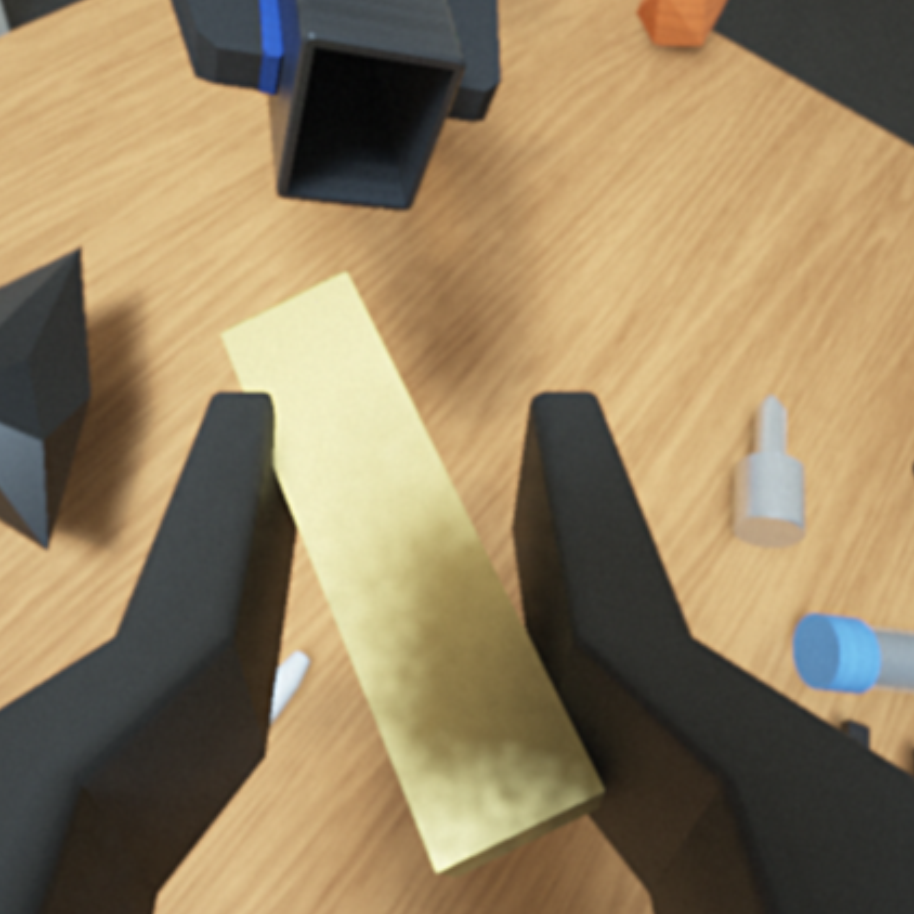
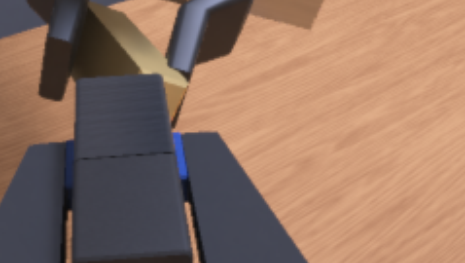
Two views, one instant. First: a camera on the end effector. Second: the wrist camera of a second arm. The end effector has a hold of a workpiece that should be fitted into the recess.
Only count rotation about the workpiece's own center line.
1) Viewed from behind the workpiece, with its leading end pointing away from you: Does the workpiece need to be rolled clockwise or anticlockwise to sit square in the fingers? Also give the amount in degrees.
Clockwise, 11 degrees

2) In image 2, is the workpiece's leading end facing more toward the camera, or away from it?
Toward
